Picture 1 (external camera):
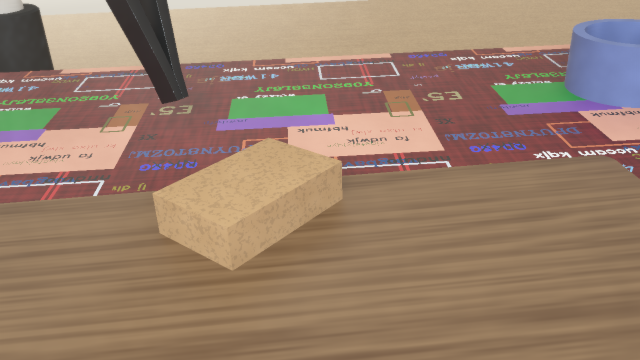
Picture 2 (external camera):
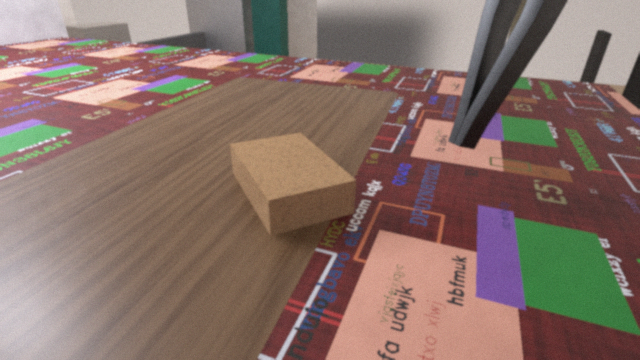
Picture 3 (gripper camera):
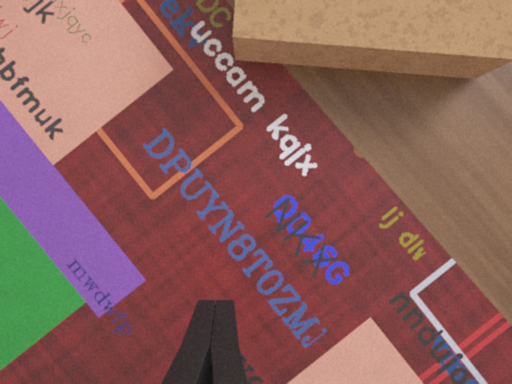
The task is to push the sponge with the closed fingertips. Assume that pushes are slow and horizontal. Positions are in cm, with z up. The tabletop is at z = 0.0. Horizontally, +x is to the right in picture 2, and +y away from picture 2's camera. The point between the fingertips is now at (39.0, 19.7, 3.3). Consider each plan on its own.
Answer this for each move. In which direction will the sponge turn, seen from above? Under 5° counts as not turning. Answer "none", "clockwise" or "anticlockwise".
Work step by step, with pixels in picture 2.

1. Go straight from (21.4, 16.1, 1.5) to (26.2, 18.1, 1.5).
Center of mass: (287, 176)
Path: (209, 189) to (283, 175)
Looking along the push, its line passes 0.1 cm right of the center of mass.
That leaves almost no lever to turn it.
Answer: none

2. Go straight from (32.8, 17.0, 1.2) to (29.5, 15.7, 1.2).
Center of mass: (287, 176)
Path: (378, 188) to (330, 197)
Looking along the push, its line passes 3.7 cm left of the center of mass.
Pushing on the left turns it clockwise.
Answer: clockwise

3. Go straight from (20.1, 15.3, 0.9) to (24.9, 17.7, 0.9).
Center of mass: (287, 176)
Path: (186, 202) to (265, 186)
The line of the push goes through the center of mass.
That leaves almost no lever to turn it.
Answer: none

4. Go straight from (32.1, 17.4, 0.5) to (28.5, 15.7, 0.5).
Center of mass: (287, 176)
Path: (366, 192) to (315, 205)
Looking along the push, its line passes 3.3 cm left of the center of mass.
Pushing on the left turns it clockwise.
Answer: clockwise

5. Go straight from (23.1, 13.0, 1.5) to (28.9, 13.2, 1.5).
Center of mass: (287, 176)
Path: (222, 215) to (322, 214)
Looking along the push, its line passes 5.3 cm right of the center of mass.
Pushing on the right turns it counterclockwise.
Answer: anticlockwise

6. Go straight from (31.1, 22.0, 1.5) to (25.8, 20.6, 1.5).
Center of mass: (287, 176)
Path: (348, 153) to (280, 160)
Looking along the push, its line passes 2.3 cm right of the center of mass.
Pushing on the right turns it counterclockwise.
Answer: anticlockwise
